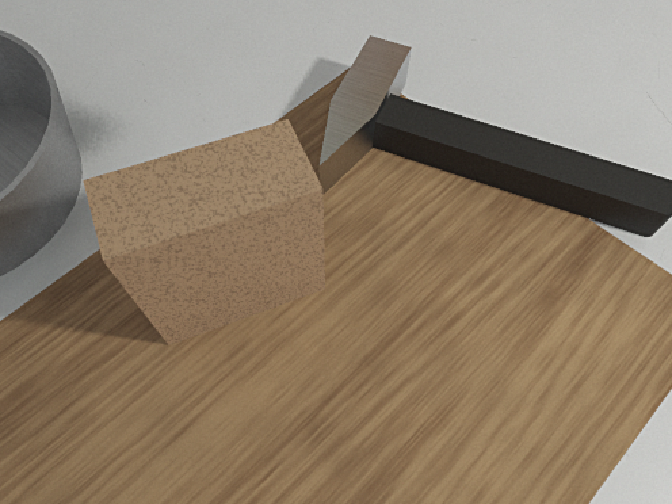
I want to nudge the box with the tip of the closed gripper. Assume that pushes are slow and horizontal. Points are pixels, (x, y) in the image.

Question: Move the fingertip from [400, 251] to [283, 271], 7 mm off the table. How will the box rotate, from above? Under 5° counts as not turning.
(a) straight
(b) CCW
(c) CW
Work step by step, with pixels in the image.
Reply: In the image, it goes mostly left.
The center of mass is at [222, 243]. Projected to the push's height, it's at [235, 279].
The push's line passes through the center of mass.
Pushing left, through the center of mass, slides it with almost no turn.
Answer: a
